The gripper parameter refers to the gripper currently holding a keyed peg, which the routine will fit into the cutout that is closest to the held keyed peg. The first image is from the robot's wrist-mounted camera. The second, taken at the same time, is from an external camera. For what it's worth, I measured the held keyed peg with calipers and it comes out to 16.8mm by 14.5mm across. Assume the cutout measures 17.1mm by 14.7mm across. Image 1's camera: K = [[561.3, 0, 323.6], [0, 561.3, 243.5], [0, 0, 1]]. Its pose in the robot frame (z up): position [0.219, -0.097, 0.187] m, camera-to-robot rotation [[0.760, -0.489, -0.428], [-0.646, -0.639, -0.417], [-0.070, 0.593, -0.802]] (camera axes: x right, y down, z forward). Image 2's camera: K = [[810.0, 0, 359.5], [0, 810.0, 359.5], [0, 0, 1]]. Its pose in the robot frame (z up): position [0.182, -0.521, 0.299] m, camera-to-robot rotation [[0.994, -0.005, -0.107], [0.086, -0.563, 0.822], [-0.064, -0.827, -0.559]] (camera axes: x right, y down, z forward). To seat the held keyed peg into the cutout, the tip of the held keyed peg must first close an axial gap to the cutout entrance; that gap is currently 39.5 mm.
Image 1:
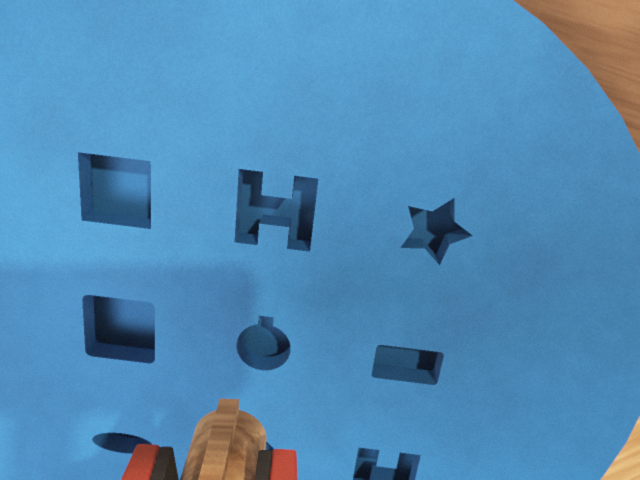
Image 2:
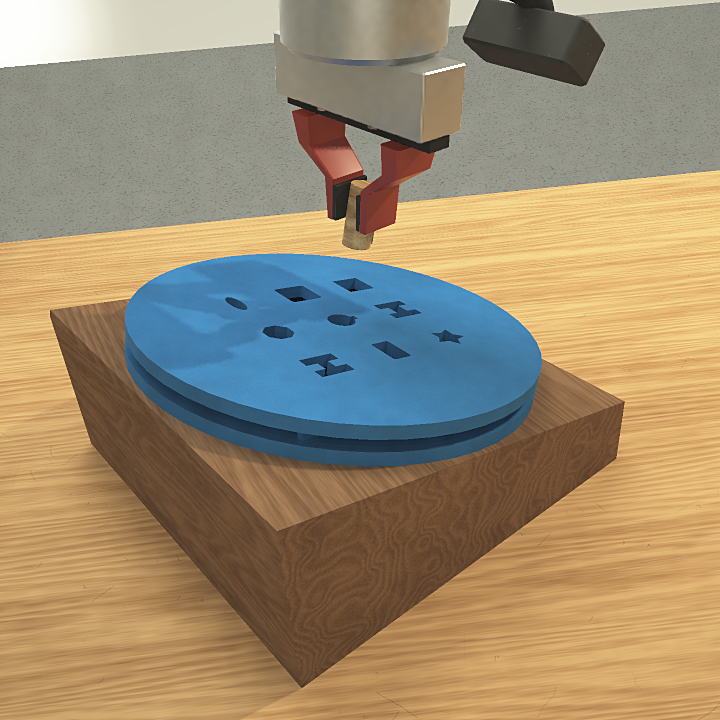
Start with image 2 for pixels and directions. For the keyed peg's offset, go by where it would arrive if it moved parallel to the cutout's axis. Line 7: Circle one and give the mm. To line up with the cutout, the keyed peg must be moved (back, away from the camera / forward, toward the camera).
Forward, toward the camera, 4 mm

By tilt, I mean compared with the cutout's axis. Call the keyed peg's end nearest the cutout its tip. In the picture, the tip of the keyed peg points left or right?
left

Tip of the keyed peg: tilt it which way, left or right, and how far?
2° to the right

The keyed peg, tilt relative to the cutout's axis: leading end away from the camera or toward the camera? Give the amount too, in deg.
2° away

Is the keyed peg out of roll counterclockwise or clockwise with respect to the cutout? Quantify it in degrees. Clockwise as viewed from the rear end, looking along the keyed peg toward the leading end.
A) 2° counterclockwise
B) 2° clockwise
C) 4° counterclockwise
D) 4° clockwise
C

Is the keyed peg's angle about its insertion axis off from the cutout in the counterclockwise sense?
Yes.
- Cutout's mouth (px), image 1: [263, 347]
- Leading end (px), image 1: [230, 436]
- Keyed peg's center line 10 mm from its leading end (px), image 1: [222, 474]
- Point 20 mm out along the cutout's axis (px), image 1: [251, 394]
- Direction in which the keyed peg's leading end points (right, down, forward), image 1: [0.00, -0.39, 0.92]
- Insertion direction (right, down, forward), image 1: [0.04, -0.38, 0.92]
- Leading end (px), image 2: [356, 245]
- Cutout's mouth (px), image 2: [341, 320]
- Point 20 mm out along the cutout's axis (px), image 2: [346, 283]
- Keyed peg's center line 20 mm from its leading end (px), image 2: [362, 206]
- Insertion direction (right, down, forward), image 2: [-0.13, 0.90, 0.42]
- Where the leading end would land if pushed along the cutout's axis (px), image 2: [346, 317]
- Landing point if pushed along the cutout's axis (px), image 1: [259, 333]

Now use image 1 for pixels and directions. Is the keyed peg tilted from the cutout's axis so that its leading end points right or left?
Left
